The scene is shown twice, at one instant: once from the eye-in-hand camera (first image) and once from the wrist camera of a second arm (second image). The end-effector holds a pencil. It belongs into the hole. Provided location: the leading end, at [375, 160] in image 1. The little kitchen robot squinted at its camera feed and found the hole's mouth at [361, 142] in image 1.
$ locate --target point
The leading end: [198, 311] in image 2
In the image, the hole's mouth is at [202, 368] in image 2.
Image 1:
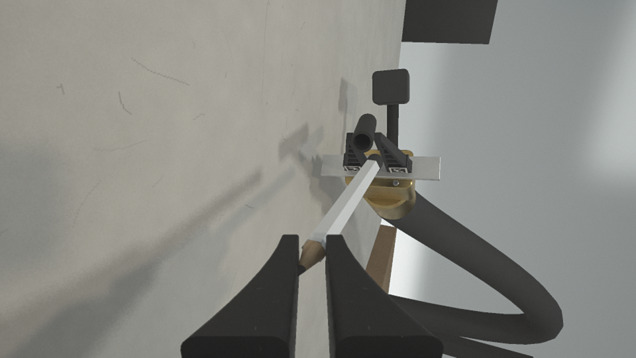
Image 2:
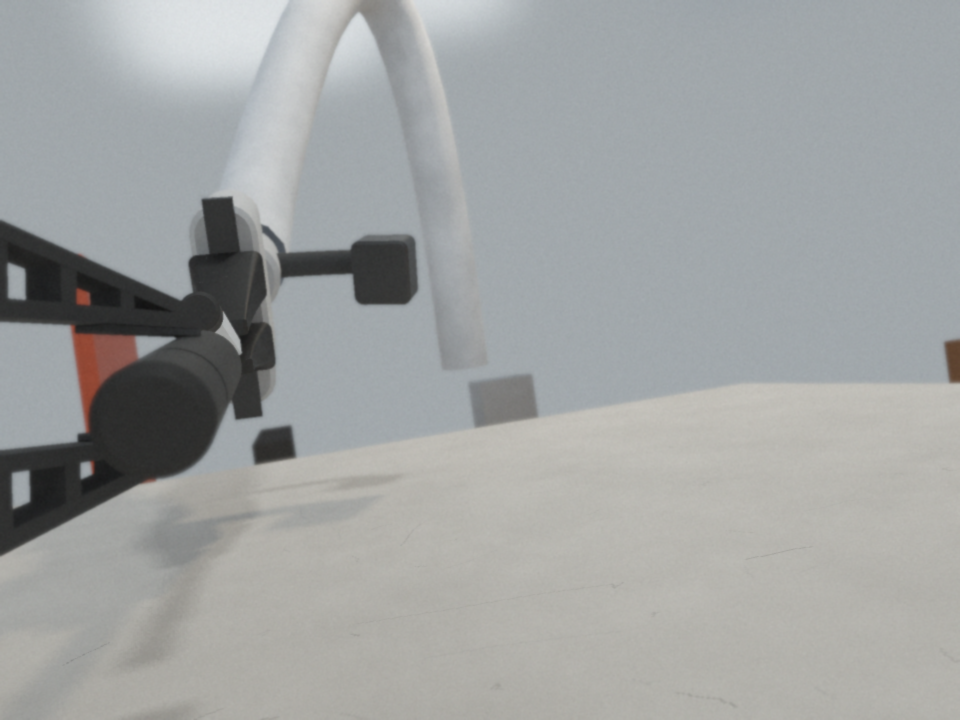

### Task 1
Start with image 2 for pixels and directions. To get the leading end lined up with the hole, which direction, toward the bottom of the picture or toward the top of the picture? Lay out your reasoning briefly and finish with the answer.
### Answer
Leading end at [198, 311], hole at [202, 368]
Gap along the axis ≈ 30.1 mm
Pushed straight in, it lands at [182, 316]
Its miss has a component of 51.5 px toward the top of the picture
Scale that way ≈ 4.91 px/mm
Offset = 51.5 / 4.91 = 10.5 mm
Final answer: down

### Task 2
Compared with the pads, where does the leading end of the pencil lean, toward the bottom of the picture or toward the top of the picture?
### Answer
up

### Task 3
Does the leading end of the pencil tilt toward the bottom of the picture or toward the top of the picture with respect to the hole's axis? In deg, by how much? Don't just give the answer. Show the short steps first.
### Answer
Leading end at [198, 311]
30 mm back along its center line: [210, 326]
If it were straight, that would be at [210, 306]
The difference has a component of 19.2 px toward the bottom of the picture
At about 3.59 px/mm, that's 19.2 / 3.59 = 5.3 mm
Its back end leans asin(5.3 / 30) = 10° that way, so its leading end points toward the top of the picture
Final answer: 10° up
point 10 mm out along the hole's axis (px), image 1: [360, 146]
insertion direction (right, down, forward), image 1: [0.21, -0.37, 0.91]
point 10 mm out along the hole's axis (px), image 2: [206, 362]
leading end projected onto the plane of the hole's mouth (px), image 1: [377, 146]
